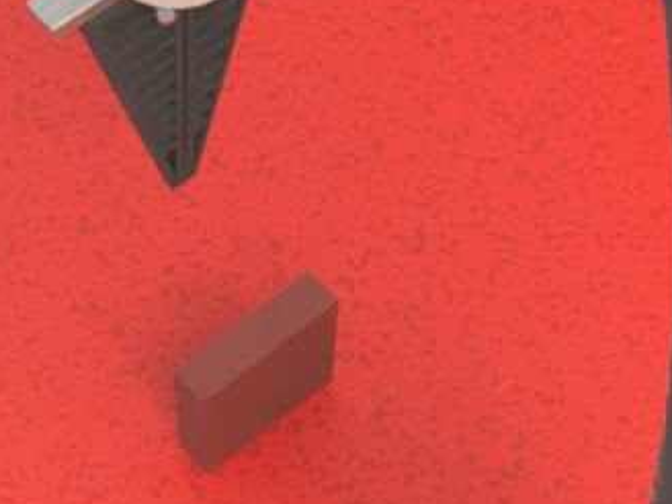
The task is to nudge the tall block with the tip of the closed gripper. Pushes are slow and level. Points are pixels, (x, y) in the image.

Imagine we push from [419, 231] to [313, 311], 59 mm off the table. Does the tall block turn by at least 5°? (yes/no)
no
